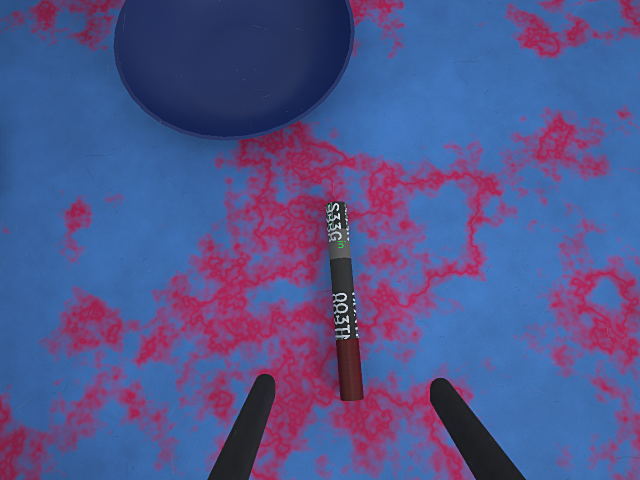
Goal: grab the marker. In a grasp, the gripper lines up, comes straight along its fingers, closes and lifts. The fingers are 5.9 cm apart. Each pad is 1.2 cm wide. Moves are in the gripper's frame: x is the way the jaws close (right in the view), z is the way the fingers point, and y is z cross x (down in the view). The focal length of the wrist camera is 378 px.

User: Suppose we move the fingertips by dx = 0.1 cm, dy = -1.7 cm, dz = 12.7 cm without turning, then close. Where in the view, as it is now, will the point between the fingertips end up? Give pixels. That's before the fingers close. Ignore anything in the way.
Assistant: (342, 290)

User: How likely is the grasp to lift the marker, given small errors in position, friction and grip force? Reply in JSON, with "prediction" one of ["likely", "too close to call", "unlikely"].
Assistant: {"prediction": "too close to call"}

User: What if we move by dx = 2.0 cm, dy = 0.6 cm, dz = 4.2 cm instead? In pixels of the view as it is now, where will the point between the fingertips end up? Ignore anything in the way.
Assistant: (386, 366)

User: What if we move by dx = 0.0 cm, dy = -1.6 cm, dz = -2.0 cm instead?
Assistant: (356, 367)
